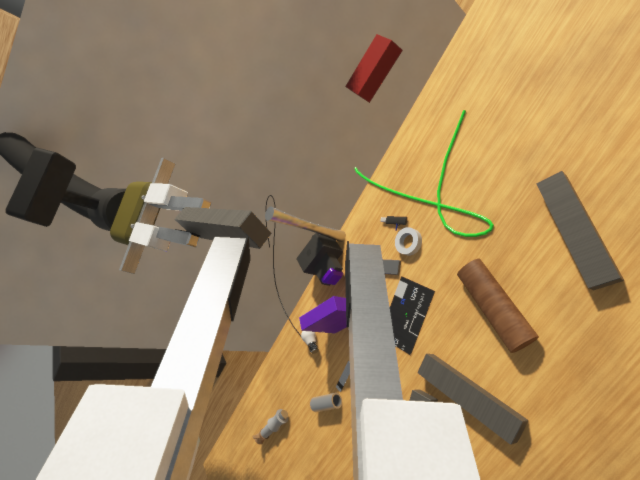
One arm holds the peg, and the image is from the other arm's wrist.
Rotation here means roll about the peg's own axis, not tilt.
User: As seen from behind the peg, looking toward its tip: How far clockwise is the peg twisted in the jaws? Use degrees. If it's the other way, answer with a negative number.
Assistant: -22
